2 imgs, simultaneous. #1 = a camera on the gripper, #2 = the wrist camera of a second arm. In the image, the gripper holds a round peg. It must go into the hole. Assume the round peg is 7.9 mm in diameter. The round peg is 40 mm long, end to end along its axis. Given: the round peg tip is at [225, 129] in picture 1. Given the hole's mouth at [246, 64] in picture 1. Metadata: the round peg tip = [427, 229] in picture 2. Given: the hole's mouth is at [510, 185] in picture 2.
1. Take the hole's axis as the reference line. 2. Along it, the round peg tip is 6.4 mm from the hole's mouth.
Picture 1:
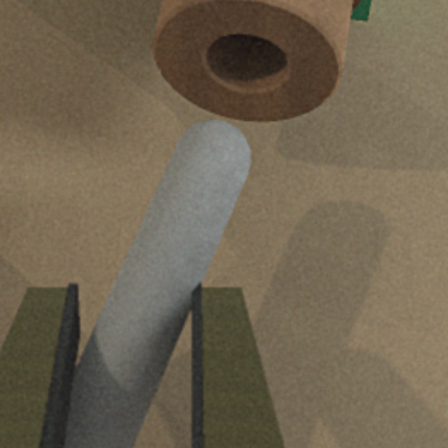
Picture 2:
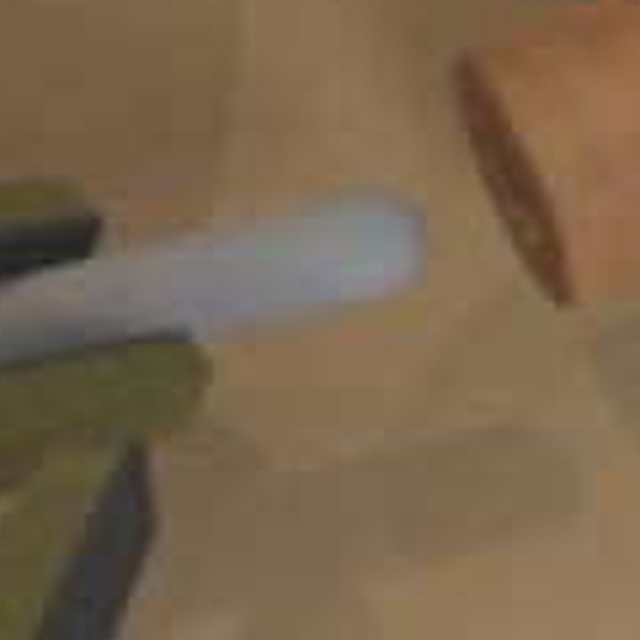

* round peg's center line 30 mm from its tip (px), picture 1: [117, 376]
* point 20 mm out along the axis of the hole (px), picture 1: [215, 225]
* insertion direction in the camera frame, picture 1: [0.17, -0.88, 0.44]
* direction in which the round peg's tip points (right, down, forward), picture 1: [0.35, -0.85, 0.39]
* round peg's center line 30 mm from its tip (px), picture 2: [23, 334]
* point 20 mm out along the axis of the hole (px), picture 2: [254, 293]
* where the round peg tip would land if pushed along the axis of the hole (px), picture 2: [506, 195]
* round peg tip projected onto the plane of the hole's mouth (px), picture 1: [234, 80]
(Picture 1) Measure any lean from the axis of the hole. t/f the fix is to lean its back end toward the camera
true
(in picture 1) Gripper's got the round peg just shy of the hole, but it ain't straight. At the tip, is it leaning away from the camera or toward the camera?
Toward
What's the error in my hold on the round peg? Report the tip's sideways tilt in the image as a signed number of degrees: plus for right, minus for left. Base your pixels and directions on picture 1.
10.7°
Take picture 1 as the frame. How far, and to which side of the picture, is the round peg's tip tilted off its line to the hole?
10.7° to the right
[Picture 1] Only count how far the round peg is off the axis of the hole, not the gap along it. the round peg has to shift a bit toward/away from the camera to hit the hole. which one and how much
toward, 3.0 mm
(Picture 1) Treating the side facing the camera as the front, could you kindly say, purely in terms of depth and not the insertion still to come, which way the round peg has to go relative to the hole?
Toward the front
